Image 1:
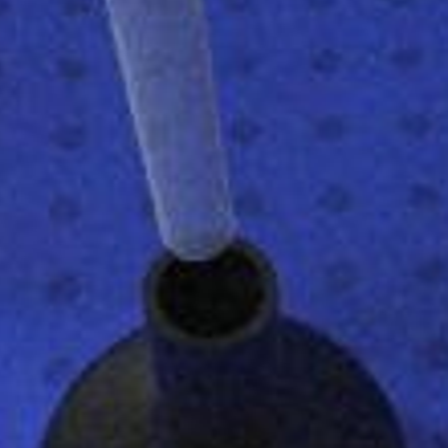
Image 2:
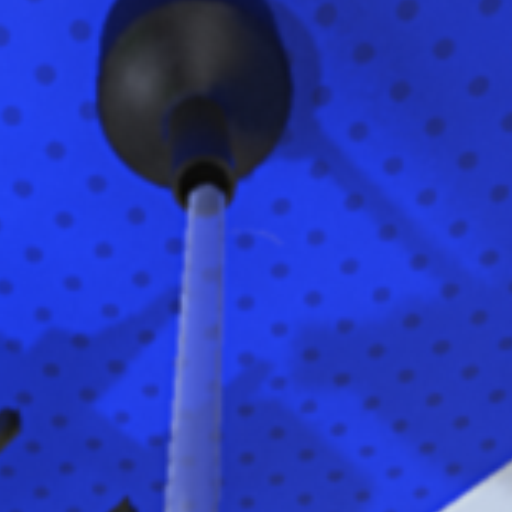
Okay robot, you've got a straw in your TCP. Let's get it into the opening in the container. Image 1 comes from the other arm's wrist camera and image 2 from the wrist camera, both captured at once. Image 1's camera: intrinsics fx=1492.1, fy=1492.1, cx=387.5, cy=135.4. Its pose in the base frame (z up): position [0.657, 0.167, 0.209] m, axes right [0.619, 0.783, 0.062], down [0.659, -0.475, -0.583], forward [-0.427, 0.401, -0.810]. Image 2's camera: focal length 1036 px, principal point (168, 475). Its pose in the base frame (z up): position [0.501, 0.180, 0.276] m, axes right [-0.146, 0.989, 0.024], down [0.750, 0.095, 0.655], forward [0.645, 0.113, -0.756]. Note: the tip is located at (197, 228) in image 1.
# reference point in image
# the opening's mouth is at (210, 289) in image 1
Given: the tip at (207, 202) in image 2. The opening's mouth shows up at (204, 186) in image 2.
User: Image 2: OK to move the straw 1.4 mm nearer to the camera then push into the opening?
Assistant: Not yet. That move goes the wrong way. Tilt the straw's tail end 4° to the right, pivoting on its tip. Move the straw 1.4 mm further from the camera. Then slide it straight in.

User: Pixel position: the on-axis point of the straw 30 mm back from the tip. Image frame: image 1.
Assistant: (162, 44)

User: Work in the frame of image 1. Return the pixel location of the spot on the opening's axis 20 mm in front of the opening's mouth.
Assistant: (203, 178)

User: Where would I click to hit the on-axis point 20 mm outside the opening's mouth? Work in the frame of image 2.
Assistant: (209, 233)

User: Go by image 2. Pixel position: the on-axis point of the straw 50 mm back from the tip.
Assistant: (200, 345)

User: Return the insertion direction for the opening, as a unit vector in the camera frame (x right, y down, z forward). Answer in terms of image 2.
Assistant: [-0.02, -0.65, 0.76]

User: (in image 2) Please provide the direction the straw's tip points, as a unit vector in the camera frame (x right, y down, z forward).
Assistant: [0.05, -0.66, 0.75]

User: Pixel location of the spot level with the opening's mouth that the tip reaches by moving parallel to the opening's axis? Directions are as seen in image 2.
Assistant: (204, 180)

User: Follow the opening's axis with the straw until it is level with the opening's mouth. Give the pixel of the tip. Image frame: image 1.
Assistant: (201, 280)

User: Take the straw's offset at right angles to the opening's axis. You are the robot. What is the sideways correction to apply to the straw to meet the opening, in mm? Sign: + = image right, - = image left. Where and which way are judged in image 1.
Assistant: +0.8 mm
